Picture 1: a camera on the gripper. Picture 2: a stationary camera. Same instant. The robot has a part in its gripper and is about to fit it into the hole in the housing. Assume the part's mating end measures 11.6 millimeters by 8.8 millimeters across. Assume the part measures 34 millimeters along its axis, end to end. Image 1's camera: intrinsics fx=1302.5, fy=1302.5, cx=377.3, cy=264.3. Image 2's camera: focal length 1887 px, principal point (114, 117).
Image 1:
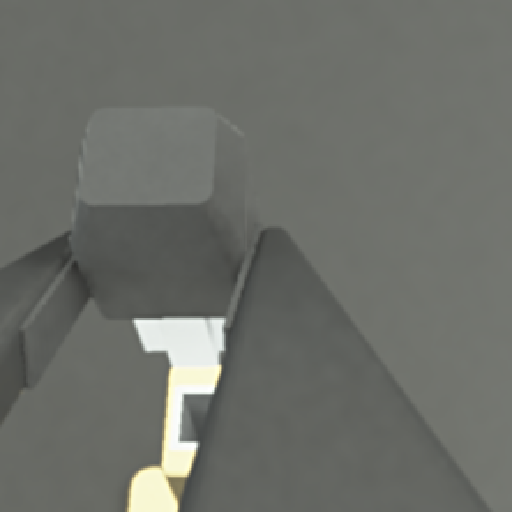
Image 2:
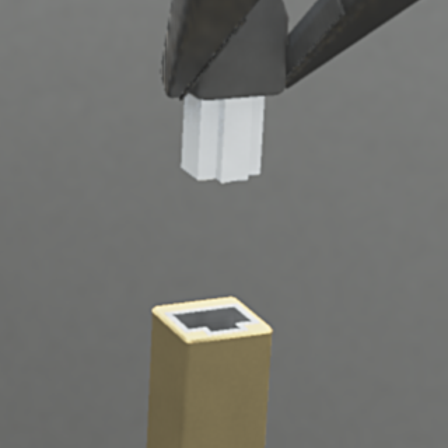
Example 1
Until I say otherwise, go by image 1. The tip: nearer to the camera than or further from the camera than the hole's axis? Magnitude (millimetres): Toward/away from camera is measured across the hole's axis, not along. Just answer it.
0 mm
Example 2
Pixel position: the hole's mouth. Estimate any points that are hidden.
(226, 417)
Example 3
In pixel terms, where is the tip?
(198, 325)
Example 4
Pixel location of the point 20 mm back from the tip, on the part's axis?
(172, 234)
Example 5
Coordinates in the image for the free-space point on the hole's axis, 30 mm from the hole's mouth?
(195, 310)
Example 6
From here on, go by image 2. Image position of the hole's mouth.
(211, 318)
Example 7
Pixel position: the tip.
(220, 171)
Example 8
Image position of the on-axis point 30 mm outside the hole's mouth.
(220, 154)
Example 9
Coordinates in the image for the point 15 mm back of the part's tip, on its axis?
(224, 87)
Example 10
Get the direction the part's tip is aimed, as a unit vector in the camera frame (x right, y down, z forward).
[-0.04, 0.96, 0.29]
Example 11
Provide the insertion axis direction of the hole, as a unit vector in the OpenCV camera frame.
[-0.03, 0.96, 0.29]
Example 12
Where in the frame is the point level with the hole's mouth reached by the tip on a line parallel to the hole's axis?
(212, 318)
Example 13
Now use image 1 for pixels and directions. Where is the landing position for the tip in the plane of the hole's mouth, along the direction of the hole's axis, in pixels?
(226, 419)
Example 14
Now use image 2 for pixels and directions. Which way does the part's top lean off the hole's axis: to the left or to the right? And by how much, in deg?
0°
